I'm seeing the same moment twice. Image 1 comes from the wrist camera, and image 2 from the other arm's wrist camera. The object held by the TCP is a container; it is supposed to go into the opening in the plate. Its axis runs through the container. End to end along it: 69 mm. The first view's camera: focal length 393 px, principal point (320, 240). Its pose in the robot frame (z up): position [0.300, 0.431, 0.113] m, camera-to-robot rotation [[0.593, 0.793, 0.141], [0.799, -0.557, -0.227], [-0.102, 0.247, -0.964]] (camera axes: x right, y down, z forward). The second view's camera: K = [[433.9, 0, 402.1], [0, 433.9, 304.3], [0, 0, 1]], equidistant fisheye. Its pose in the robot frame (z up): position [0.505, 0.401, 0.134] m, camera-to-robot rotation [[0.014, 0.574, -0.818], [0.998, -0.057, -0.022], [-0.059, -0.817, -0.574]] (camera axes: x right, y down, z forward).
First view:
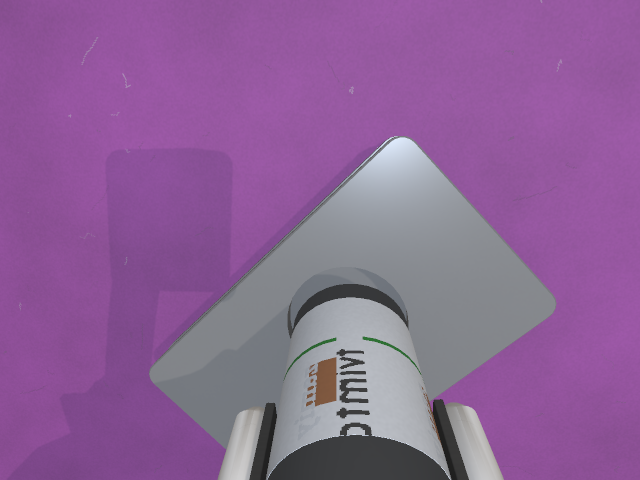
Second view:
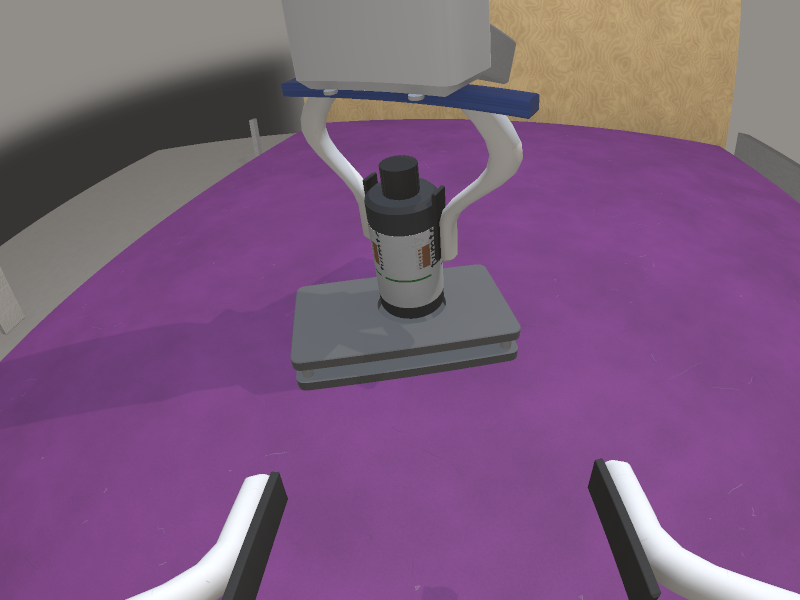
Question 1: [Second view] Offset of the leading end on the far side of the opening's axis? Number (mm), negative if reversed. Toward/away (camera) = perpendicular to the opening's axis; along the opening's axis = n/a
-1

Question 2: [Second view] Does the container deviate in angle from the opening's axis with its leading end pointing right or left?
Right

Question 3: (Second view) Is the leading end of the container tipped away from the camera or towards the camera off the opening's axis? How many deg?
8.4 deg away

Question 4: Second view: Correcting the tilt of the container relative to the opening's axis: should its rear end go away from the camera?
Yes

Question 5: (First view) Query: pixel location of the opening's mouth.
(346, 324)

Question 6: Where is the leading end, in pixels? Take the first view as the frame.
(349, 329)

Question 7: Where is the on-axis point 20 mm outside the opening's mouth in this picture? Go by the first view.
(343, 366)

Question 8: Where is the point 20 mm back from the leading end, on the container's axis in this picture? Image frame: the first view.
(352, 384)

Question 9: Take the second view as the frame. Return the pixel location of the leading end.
(412, 299)

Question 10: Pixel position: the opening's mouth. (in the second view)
(411, 302)

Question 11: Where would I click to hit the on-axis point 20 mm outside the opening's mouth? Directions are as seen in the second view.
(409, 265)

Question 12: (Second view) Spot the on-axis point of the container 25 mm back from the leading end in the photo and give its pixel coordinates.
(408, 256)

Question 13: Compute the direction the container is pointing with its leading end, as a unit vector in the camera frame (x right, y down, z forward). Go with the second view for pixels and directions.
[0.09, 0.72, 0.69]

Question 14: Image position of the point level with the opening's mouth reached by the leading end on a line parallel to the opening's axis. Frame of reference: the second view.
(412, 303)

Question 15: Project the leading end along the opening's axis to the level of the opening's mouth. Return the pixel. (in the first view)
(350, 325)
